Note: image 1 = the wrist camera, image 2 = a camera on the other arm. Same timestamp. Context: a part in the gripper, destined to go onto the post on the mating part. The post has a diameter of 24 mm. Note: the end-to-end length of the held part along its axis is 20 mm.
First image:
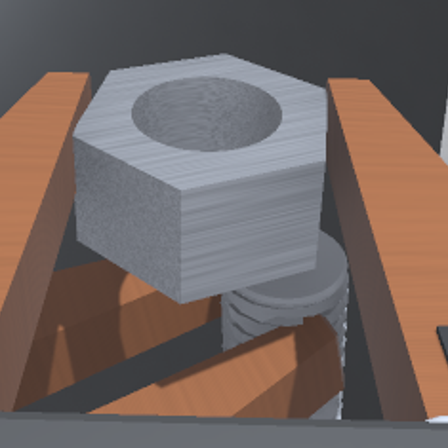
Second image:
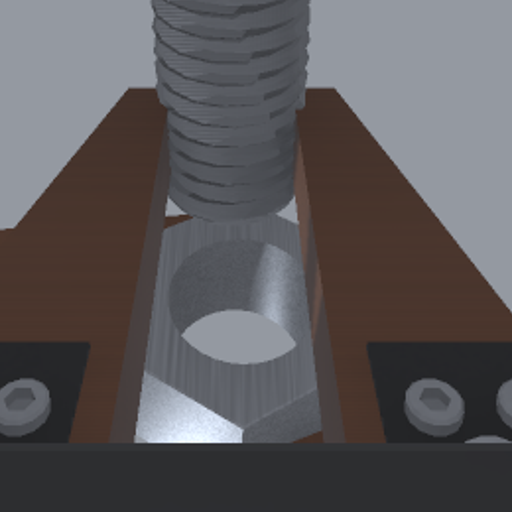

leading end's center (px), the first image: [204, 213]
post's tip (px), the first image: [284, 257]
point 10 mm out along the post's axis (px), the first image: [284, 211]
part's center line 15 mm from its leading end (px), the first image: [206, 139]
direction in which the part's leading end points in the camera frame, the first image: [-0.02, 0.91, 0.41]
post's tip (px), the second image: [231, 178]
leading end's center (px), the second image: [242, 296]
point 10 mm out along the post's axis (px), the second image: [232, 220]
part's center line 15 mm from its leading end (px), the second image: [238, 350]
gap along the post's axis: 0.0127 m
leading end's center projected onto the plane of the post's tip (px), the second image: [242, 242]
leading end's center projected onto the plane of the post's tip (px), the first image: [207, 272]
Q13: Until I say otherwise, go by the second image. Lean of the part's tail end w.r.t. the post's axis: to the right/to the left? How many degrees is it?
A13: 2° left
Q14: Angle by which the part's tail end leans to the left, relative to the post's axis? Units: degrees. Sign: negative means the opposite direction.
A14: 2
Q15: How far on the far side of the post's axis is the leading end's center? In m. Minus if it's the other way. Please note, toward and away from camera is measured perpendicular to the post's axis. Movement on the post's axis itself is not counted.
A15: -0.0144
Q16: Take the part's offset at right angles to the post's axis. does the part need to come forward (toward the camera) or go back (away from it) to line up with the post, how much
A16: back, 14.4 mm
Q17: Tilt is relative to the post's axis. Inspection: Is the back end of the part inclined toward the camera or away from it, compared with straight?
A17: The back end is inclined 2° away from the camera.
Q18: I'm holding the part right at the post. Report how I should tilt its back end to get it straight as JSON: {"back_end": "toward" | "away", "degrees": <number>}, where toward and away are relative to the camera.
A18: {"back_end": "toward", "degrees": 2}
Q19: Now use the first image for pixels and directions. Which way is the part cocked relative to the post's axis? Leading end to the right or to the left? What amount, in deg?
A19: 3° left
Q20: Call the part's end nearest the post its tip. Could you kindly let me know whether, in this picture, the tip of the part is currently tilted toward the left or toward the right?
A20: The tip is tilted toward the left.
